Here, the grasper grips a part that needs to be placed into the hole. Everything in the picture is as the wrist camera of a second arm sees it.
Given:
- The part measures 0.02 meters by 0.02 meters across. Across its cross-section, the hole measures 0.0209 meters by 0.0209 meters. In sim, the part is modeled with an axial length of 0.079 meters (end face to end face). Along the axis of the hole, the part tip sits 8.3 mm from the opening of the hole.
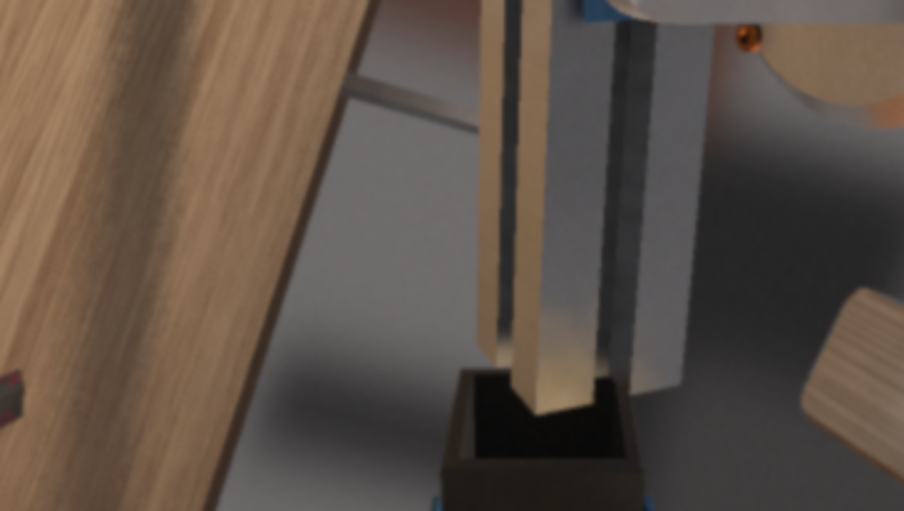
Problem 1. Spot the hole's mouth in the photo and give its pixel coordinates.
(543, 413)

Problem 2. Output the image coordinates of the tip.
(574, 363)

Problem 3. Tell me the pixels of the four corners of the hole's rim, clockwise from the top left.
(472, 374), (614, 374), (626, 459), (458, 458)

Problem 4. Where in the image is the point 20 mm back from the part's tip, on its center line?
(582, 218)

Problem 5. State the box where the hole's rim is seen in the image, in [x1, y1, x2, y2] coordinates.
[458, 374, 626, 459]

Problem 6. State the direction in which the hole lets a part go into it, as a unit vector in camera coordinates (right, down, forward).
[-0.02, 0.94, 0.34]

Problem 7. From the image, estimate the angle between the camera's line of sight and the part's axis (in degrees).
63

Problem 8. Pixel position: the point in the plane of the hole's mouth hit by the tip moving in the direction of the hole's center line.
(573, 418)

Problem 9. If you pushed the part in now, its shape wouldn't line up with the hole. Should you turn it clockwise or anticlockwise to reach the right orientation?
Turn it clockwise.

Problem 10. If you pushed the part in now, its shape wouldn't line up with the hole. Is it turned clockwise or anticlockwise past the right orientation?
It's turned anticlockwise past it.

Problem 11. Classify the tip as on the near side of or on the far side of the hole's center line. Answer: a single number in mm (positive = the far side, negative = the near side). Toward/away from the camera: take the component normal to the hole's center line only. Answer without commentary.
-1

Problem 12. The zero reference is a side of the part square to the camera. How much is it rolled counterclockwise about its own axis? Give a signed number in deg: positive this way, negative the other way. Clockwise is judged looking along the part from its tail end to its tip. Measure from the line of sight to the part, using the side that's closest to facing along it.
28

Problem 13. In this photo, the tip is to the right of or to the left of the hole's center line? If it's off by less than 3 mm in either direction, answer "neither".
Right

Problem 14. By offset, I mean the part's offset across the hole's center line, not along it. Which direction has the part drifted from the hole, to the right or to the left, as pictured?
It has drifted to the right.

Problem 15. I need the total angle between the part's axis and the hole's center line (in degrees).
3
